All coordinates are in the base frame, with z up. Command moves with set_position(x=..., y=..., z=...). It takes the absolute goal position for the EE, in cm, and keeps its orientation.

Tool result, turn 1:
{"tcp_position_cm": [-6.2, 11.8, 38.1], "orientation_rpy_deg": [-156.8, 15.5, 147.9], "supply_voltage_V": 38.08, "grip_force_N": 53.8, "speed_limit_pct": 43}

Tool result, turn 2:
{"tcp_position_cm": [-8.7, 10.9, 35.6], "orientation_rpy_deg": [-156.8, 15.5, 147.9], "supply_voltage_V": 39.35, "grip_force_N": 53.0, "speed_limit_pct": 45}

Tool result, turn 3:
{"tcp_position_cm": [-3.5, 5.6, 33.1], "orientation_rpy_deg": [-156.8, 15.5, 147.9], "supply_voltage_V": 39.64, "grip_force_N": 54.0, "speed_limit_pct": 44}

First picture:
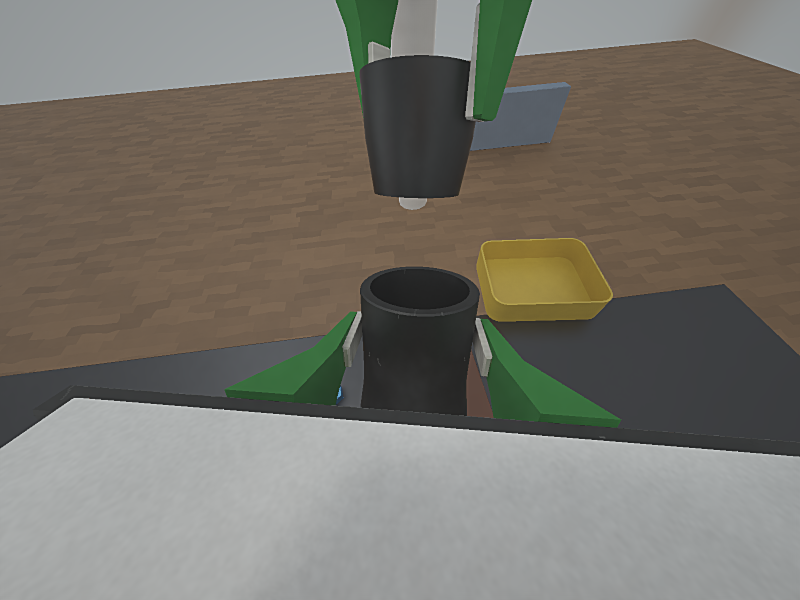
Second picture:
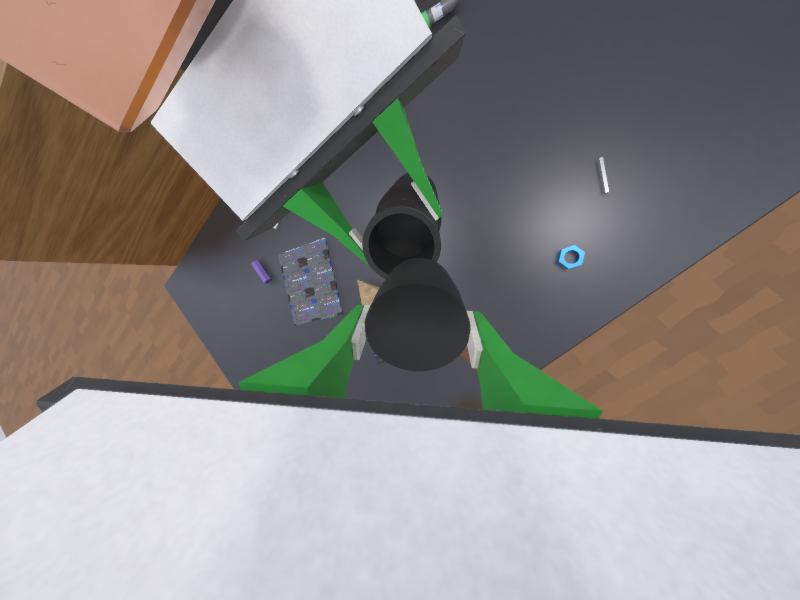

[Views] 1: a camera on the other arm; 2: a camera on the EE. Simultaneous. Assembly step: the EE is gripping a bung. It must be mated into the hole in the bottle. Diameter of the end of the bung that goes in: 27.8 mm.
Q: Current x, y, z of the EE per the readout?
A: [-3.5, 5.6, 33.1]
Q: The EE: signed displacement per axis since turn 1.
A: [2.7, -6.2, -5.0]
